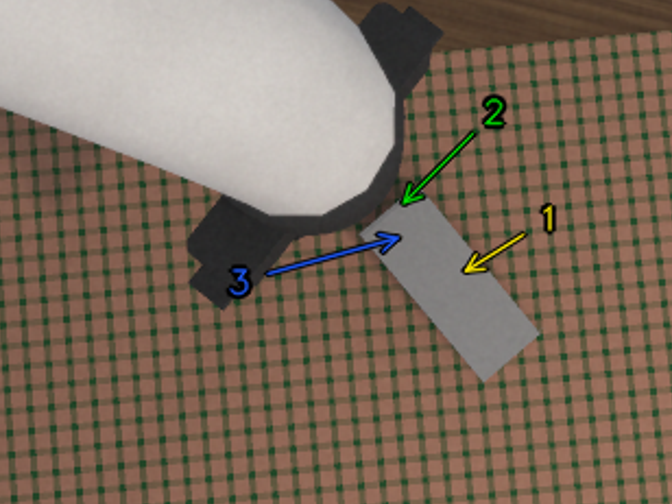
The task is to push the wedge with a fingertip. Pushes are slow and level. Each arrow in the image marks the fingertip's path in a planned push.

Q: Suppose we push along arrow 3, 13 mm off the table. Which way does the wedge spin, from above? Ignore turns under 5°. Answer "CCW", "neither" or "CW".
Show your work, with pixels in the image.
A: The push goes from (267, 273) to (397, 238).
In the image, it goes mostly right.
The center of mass is at (434, 265).
The push's line passes above the center of mass.
Pushing right, above the center of mass, turns it clockwise.
Answer: CW
